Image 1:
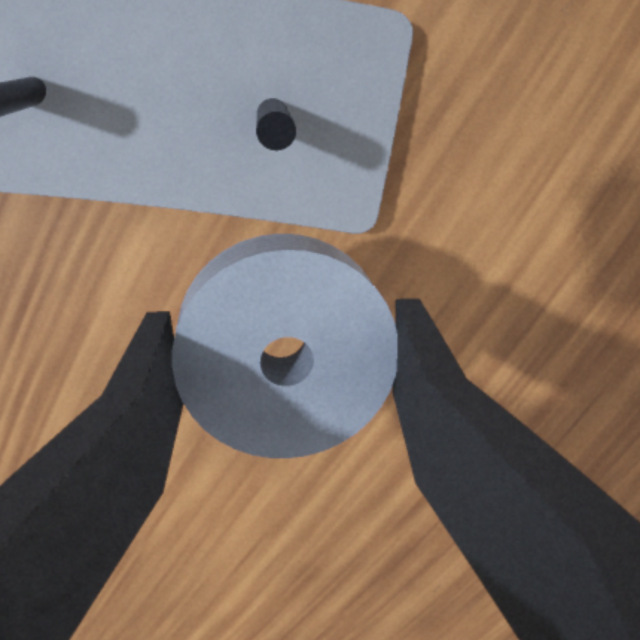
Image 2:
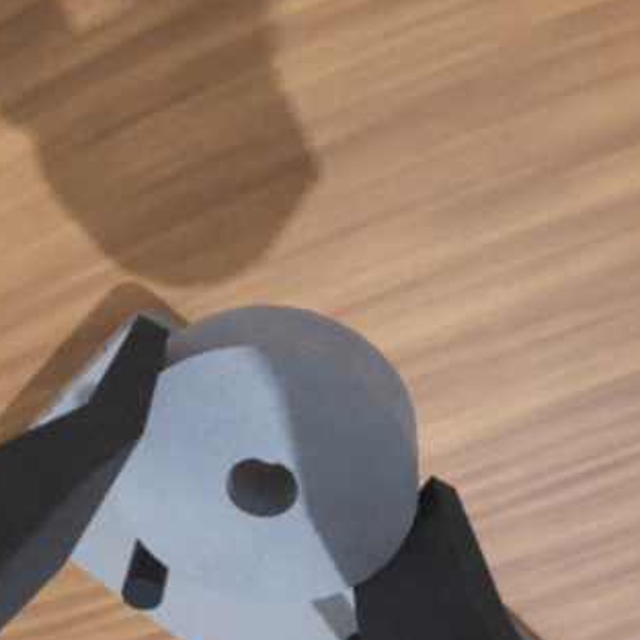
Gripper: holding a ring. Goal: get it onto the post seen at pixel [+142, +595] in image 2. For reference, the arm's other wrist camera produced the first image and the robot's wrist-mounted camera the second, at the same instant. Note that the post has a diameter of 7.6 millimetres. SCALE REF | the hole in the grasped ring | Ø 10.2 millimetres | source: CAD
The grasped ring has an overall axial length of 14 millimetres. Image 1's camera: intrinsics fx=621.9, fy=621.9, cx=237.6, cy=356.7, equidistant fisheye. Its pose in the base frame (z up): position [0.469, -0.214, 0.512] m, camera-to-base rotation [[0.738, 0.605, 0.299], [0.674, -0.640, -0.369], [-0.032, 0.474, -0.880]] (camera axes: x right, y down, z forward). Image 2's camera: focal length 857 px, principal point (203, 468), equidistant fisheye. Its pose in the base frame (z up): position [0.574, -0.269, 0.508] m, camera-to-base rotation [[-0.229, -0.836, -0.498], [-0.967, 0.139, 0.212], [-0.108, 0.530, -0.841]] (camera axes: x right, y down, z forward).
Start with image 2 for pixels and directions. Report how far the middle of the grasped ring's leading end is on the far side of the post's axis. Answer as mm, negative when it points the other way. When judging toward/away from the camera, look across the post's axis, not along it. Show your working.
Leading end at (273, 435), post at (142, 595)
Gap along the axis ≈ 2.1 mm
Pushed straight on, it lands at (274, 428)
Its miss has a component of 187.4 px toward the camera
Scale that way ≈ 4.89 px/mm
Offset = 187.4 / 4.89 = 38.3 mm
=> -38.3
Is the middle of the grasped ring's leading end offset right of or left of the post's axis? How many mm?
Right, 16.4 mm
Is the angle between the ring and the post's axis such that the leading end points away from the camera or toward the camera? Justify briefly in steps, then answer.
If it were straight, the ring would be seen about 30° from end-on
It's seen about 32° from end-on
Its back end leans 32 - 30 = 2° away from the camera, so its leading end points toward the camera
=> Toward
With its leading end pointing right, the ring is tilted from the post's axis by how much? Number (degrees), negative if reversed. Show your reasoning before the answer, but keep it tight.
Leading end at (273, 435)
10 mm back along its center line: (265, 472)
If it were straight, that would be at (271, 470)
The difference has a component of 5.4 px left
At about 7.07 px/mm, that's 5.4 / 7.07 = 0.8 mm
Its back end leans asin(0.8 / 10) = 5° that way, so its leading end points right
=> 5
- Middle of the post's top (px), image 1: (276, 131)
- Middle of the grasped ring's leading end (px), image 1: (281, 334)
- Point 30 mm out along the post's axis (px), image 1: (281, 158)
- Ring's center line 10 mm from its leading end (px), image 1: (285, 353)
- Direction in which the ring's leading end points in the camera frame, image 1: [-0.02, -0.40, 0.91]
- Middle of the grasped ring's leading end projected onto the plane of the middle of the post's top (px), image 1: (280, 330)
